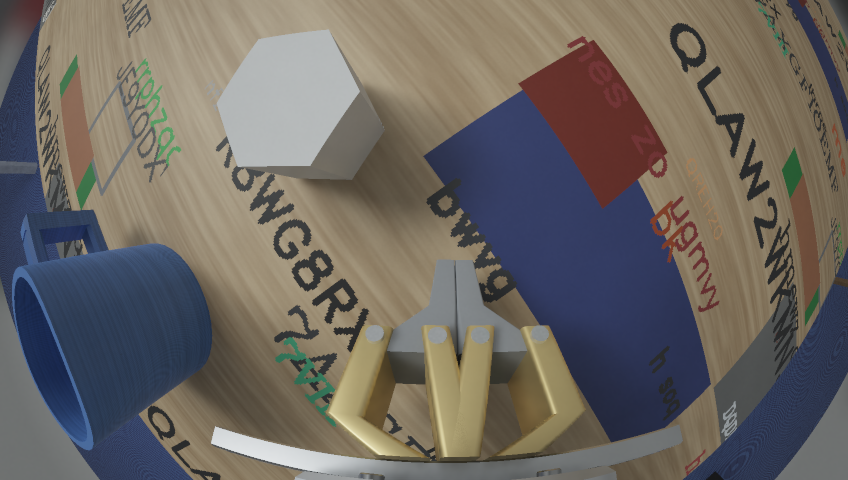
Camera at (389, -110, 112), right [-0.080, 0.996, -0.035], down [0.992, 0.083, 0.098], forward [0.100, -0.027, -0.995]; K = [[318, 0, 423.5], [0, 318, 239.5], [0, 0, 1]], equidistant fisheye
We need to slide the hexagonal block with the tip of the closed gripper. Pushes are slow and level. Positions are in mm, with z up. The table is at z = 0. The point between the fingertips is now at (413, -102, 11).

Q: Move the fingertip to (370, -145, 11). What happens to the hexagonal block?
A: It slides along with almost no turn.
